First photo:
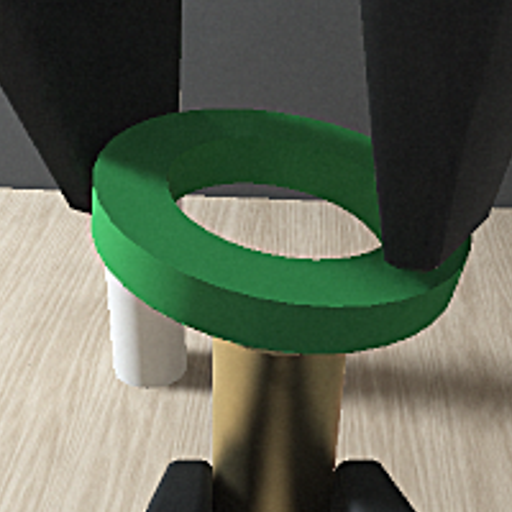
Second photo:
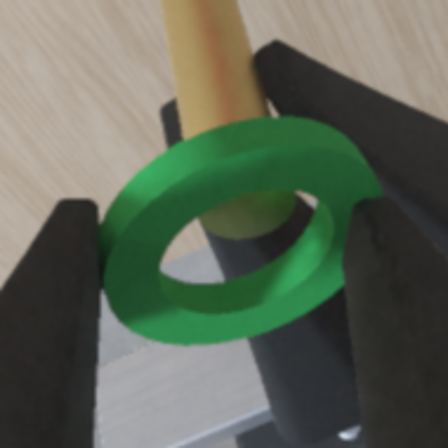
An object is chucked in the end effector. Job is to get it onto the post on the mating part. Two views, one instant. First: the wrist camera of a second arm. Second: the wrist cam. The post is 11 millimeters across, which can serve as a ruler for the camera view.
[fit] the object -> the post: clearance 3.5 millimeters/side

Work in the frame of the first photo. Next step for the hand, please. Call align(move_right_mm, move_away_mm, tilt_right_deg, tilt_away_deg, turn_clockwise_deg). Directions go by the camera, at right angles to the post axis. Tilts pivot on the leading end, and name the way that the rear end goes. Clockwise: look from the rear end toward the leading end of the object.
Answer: align(0.8, -3.4, -8, 5, 0)
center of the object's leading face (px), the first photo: (274, 240)
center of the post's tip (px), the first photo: (280, 317)
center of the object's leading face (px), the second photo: (233, 225)
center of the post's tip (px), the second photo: (246, 205)
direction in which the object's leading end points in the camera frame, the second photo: [-0.28, -0.67, 0.69]
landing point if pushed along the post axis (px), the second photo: (226, 190)
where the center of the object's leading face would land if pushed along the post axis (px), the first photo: (272, 296)
